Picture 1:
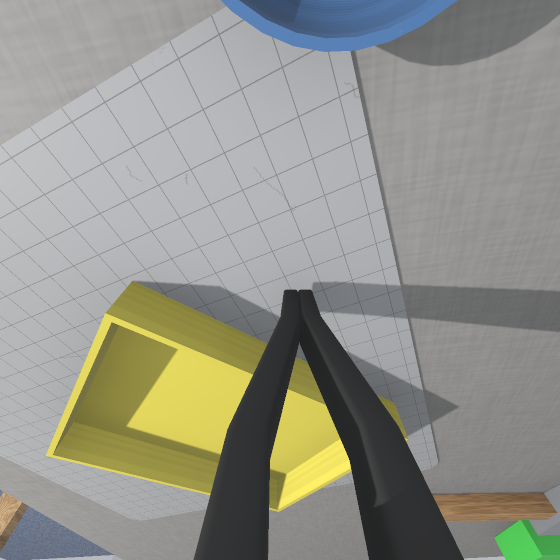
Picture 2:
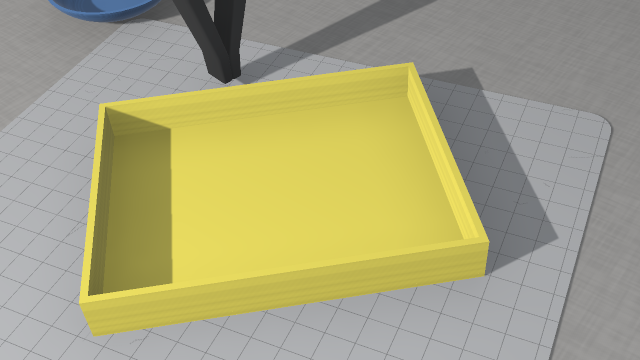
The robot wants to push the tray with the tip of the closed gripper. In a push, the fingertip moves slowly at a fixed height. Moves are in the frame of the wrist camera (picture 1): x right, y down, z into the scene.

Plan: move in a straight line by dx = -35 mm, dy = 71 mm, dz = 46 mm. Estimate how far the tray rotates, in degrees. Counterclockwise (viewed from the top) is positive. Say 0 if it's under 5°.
0

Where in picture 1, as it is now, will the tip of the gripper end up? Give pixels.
(244, 398)

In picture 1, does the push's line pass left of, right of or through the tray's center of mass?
Through it

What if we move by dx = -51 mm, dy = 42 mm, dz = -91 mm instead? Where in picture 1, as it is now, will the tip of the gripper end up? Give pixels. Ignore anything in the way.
(80, 550)
